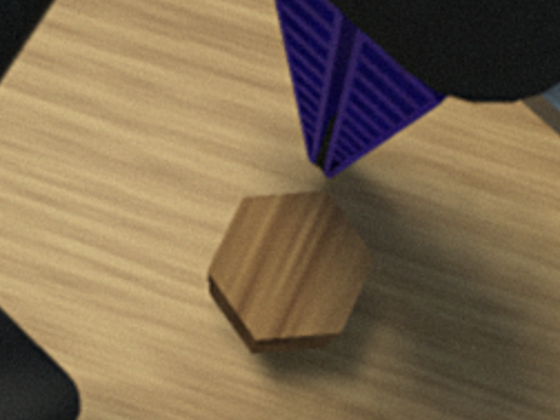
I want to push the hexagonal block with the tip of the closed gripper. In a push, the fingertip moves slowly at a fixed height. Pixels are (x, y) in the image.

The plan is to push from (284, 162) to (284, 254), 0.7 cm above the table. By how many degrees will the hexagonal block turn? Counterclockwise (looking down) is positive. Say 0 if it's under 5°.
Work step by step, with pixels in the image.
In the image, it goes mostly down.
The center of mass is at (286, 277). Projected to the push's height, it's at (284, 283).
The push's line passes through the center of mass.
Pushing down, through the center of mass, slides it with almost no turn.
Answer: 0
